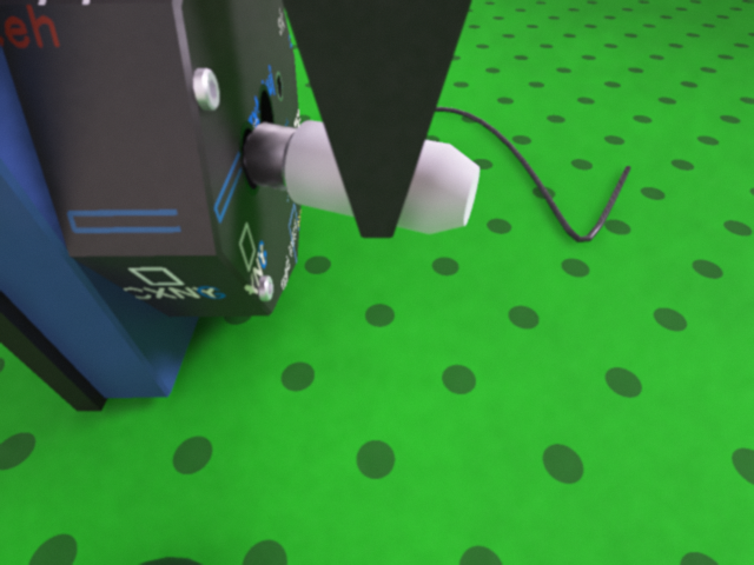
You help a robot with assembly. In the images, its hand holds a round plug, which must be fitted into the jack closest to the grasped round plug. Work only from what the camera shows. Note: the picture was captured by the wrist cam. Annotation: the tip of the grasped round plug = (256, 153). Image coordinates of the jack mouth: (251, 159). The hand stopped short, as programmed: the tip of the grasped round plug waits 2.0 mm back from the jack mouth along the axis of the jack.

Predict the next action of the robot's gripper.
Swing the round plug's tail end 10.2° up in the image and 18.5° farther from the camera, pivoting on its tip. Move the round plug 1.4 mm down in the image and 2.4 mm farther from the camera. Then slide it straight in.

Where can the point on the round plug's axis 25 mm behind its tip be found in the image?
(348, 172)

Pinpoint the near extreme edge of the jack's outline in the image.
(242, 159)

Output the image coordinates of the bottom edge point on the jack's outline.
(254, 189)

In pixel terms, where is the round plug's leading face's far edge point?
(267, 154)

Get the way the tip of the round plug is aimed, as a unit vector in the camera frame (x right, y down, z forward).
[-0.93, -0.25, 0.26]

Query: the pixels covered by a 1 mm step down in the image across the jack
4.1

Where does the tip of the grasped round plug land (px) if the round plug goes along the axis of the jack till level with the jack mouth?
(247, 153)

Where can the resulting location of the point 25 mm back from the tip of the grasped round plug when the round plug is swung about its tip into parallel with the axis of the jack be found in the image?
(357, 152)

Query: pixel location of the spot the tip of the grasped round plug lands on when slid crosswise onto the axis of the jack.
(259, 159)
